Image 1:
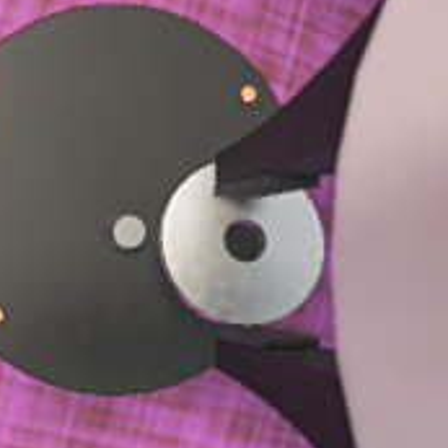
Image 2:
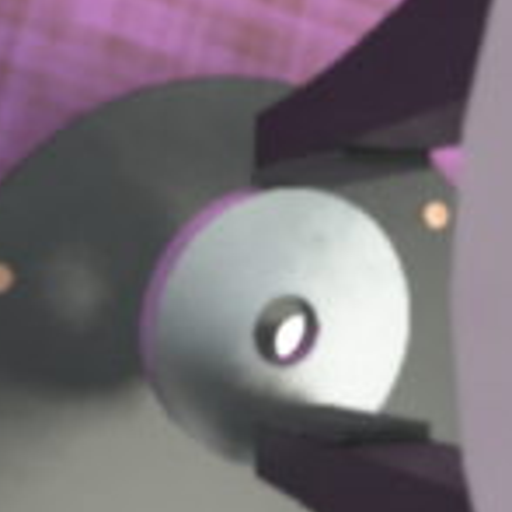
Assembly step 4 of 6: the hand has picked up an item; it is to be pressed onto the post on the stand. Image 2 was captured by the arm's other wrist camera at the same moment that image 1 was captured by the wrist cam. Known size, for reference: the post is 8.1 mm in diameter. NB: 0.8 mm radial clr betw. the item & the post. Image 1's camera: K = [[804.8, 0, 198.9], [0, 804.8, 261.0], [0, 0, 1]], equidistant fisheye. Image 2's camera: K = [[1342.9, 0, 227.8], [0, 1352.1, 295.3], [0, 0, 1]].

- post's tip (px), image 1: (129, 231)
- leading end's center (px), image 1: (239, 245)
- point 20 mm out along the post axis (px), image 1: (150, 235)
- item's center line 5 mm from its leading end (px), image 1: (245, 240)
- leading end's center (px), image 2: (269, 323)
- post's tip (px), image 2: (302, 343)
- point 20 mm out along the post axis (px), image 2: (355, 338)
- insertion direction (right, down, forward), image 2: [-0.33, 0.07, 0.94]
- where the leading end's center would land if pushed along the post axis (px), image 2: (197, 334)
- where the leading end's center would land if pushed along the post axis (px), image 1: (194, 238)

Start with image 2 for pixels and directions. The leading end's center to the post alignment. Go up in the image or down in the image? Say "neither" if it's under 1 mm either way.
down

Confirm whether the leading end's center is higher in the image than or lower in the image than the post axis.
higher

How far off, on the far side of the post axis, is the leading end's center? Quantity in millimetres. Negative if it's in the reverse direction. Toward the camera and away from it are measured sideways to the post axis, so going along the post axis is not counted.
-17.3

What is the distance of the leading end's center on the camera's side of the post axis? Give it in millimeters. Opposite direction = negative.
17.3

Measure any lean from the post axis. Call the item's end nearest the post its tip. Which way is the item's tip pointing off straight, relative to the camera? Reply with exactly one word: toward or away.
toward

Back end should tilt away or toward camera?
toward

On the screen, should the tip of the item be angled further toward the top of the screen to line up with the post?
No
